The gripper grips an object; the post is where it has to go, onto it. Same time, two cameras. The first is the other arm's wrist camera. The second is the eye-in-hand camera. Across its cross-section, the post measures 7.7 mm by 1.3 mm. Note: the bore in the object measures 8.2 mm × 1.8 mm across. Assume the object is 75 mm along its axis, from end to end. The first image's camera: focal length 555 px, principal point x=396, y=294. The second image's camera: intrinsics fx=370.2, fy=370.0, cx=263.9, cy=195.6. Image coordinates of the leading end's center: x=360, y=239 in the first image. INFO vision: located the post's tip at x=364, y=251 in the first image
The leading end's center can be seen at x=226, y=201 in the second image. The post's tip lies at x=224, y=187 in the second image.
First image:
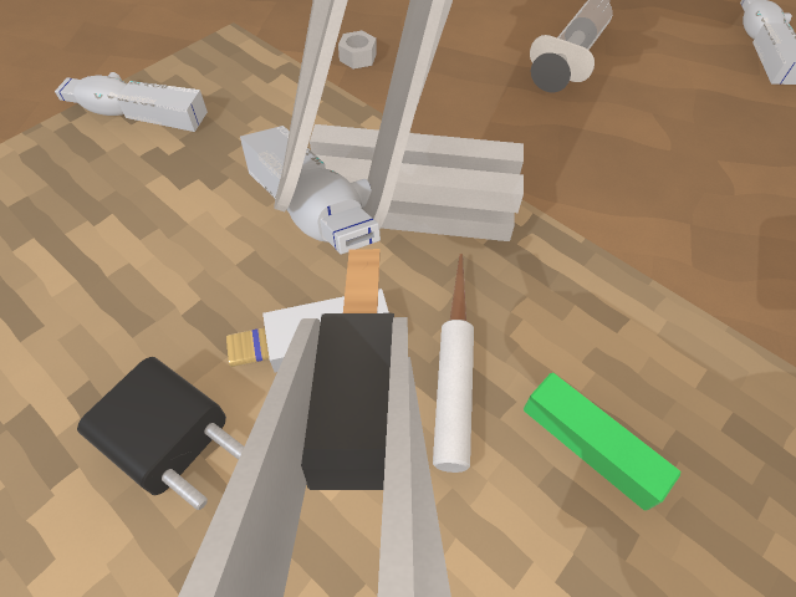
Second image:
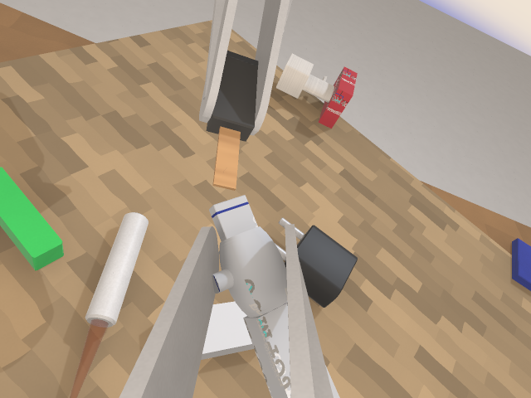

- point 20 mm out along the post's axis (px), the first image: x=368, y=202
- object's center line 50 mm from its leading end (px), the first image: x=291, y=173
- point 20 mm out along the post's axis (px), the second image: x=218, y=242
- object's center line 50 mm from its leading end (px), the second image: x=285, y=348
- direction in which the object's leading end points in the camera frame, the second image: [-0.38, -0.92, 0.12]
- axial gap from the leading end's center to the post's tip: 5 mm
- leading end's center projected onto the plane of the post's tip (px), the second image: x=228, y=188
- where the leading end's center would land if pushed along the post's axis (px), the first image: x=359, y=252

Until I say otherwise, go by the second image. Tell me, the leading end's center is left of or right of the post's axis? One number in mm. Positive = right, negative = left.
+1

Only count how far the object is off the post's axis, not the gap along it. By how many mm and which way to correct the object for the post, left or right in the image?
1 mm left

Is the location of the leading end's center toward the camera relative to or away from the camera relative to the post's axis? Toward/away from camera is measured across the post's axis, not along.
away

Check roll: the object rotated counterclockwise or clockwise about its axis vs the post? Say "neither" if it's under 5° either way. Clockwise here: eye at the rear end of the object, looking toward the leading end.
neither

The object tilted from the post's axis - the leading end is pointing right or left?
left

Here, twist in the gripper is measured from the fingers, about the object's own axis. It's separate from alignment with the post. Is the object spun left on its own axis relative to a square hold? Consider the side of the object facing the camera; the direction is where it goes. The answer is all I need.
no

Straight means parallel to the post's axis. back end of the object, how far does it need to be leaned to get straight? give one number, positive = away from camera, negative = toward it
-19°

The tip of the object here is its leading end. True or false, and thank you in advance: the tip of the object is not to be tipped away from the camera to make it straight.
False

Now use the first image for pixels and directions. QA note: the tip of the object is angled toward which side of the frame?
Right

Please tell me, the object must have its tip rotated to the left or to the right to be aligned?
To the left.
